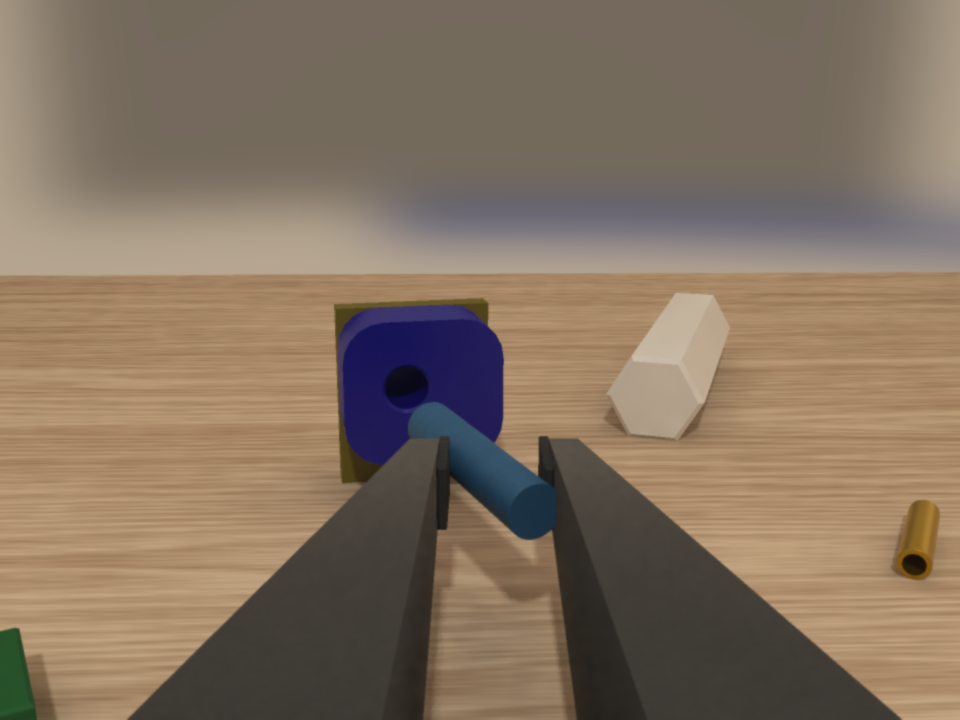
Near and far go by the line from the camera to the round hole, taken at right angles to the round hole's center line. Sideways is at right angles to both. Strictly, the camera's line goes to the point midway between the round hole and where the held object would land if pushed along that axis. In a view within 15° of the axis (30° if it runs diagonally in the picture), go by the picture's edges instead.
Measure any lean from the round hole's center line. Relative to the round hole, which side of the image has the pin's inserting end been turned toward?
Left
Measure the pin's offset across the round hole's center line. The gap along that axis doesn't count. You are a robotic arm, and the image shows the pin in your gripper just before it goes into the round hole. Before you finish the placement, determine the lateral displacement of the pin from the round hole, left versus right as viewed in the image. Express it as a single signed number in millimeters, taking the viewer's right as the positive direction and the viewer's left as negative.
+0.9 mm
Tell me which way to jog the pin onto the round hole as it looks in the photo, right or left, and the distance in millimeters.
Left, 0.9 millimeters
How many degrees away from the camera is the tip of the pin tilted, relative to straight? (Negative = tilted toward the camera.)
-7°
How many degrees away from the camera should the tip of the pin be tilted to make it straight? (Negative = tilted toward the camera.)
7°
